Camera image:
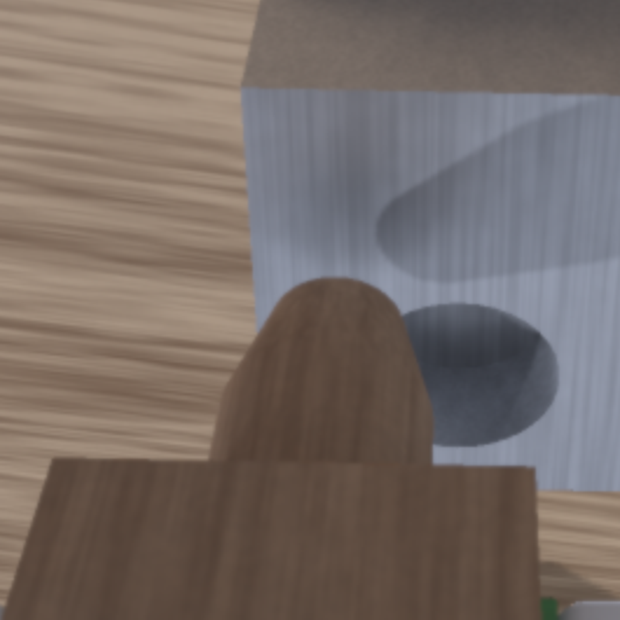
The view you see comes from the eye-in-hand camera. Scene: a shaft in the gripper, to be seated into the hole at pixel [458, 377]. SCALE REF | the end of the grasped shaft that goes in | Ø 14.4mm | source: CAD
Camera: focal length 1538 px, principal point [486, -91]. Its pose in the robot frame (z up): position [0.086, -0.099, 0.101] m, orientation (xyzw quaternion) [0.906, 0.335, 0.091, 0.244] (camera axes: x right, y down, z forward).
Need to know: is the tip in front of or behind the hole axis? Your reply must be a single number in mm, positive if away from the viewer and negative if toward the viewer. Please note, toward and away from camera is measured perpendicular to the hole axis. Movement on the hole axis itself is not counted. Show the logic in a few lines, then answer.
Tip at [337, 328], hole at [458, 377]
Gap along the axis ≈ 6.5 mm
Pushed straight in, it lands at [344, 264]
Its miss has a component of 106.5 px toward the viewer
Scale that way ≈ 9.44 px/mm
Offset = 106.5 / 9.44 = 11.3 mm
=> -11.3

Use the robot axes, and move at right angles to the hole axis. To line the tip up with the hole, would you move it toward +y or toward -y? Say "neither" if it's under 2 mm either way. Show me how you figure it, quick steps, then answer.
Move to the right ≈ 9.3 mm, along [0.80, 0.59, 0.00]
Move away from the viewer ≈ 11.3 mm, along [0.59, -0.80, 0.00]
y: 9.3 × 0.59 + 11.3 × -0.8 = -3.6 mm
=> -y

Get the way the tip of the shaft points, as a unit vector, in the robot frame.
[0.03, -0.03, -1.00]

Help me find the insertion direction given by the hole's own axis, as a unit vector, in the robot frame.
[0.00, 0.00, -1.00]

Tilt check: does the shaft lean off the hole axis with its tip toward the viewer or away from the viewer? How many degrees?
2 degrees away

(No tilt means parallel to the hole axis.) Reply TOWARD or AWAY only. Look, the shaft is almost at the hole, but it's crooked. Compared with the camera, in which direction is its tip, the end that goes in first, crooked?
AWAY

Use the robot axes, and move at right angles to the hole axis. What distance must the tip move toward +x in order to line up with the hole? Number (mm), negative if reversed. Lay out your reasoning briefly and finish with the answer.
Move to the right ≈ 9.3 mm, along [0.80, 0.59, 0.00]
Move away from the viewer ≈ 11.3 mm, along [0.59, -0.80, 0.00]
x: 9.3 × 0.8 + 11.3 × 0.59 = 14.1 mm
=> 14.1

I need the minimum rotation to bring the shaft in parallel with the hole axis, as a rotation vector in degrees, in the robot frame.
[2, 1, 0]
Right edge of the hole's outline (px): [559, 382]
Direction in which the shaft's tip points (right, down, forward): [0.00, -0.47, 0.88]
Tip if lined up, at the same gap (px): [457, 443]
